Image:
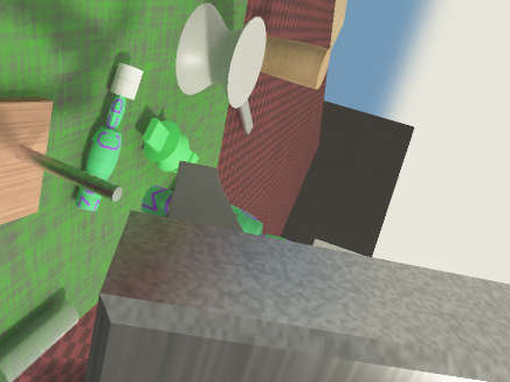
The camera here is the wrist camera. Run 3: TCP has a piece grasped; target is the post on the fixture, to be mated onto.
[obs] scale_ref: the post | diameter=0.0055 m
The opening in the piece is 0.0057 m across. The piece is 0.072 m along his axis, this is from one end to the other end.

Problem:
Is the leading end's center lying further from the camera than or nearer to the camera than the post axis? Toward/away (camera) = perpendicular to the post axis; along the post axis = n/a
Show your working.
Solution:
Leading end at [149, 199], post at [117, 194]
Gap along the axis ≈ 9.0 mm
Pushed straight on, it lands at [128, 190]
Its miss has a component of 8.5 px further from the camera
Scale that way ≈ 1.44 px/mm
Offset = 8.5 / 1.44 = 5.9 mm
So: Further
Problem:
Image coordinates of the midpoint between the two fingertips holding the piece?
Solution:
[188, 205]
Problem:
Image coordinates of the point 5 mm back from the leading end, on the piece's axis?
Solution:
[162, 203]
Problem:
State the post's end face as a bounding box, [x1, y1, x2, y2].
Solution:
[112, 186, 122, 201]
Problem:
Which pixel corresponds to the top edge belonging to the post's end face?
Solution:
[121, 186]
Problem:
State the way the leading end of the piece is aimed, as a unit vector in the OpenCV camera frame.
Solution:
[-0.92, -0.29, 0.28]
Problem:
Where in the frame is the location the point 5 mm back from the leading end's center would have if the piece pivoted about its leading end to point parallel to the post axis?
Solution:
[161, 204]
